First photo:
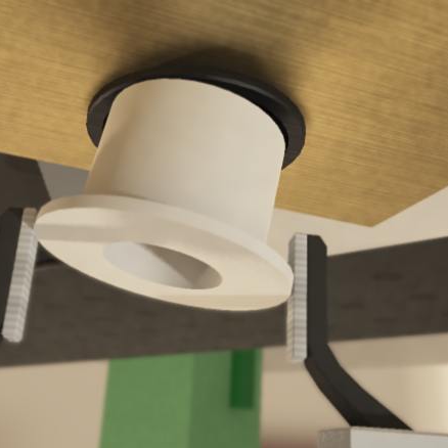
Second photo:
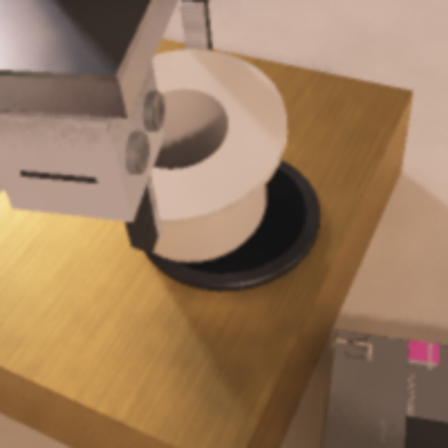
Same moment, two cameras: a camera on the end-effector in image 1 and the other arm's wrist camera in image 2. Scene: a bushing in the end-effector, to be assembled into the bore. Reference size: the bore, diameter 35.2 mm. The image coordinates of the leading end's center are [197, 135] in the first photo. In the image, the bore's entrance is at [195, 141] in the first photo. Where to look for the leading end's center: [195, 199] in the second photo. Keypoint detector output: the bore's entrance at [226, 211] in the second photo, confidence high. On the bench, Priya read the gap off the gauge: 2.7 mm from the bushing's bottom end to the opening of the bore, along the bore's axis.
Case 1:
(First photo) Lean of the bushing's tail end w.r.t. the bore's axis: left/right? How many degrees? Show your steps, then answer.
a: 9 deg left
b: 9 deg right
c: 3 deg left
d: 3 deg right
Leading end at [197, 135]
20 mm back along its center line: [169, 238]
If it were straight, that would be at [189, 241]
The difference has a component of 19.6 px left
At about 6.03 px/mm, that's 19.6 / 6.03 = 3.3 mm
Its tail end leans asin(3.3 / 20) = 9° that way, so its leading end points right
Answer: a

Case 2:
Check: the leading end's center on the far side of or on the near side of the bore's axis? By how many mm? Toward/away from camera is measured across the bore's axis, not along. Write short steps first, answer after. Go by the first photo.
The first photo: leading end at [197, 135], bore at [195, 141]
The second photo: leading end at [195, 199], bore at [226, 211]
Let g be the gap along the axis, d the offset away from the first photo's camera, and s the offset to the right in the first photo
s ≈ 0.3 mm
In the first photo it looks -1.0 mm out along the axis: 0.87 g + 0.49 d = -1.0
In the second photo it looks -6.7 mm across the axis (right is positive): 0.97 d + 0.23 s = -6.7
Solving: g = 2.8 mm, d = -7.0 mm
Answer: Near side, 7.0 mm

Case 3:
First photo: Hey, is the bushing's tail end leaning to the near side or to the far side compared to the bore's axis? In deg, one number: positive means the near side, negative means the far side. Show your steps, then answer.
Leading end at [197, 135]
20 mm back along its center line: [169, 238]
If it were straight, that would be at [189, 241]
The difference has a component of 0.5 px to the near side
At about 2.03 px/mm, that's 0.5 / 2.03 = 0.2 mm
Its tail end leans asin(0.2 / 20) = 1° that way, so its leading end points to the far side
Answer: 1
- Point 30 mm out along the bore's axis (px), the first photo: [183, 294]
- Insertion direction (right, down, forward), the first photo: [0.06, -0.94, 0.33]
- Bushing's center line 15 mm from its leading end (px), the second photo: [185, 159]
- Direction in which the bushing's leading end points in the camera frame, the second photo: [0.16, 0.55, 0.82]
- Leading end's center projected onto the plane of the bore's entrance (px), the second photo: [196, 208]
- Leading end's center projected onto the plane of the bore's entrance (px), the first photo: [198, 122]
